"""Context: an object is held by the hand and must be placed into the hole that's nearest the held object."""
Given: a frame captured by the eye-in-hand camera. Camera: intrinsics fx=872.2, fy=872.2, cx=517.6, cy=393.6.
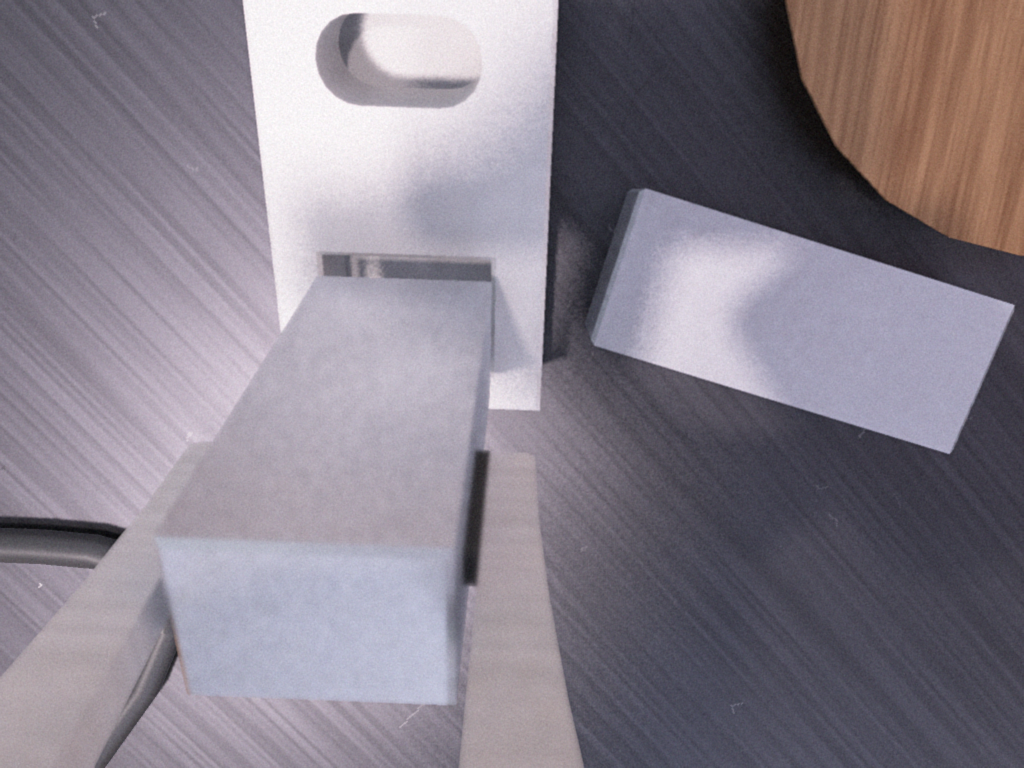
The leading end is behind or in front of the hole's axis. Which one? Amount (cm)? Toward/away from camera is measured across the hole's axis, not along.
0.05 cm behind
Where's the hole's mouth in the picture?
(408, 316)
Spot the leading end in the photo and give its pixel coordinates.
(407, 335)
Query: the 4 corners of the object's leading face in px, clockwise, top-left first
(323, 278), (486, 284), (485, 387), (332, 382)
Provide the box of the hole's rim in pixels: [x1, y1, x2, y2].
[320, 255, 491, 373]
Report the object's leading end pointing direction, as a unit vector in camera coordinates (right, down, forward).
[0.03, -0.48, 0.88]
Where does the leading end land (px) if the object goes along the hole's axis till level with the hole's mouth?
(411, 320)
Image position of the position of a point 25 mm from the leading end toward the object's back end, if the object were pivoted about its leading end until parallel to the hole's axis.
(379, 419)
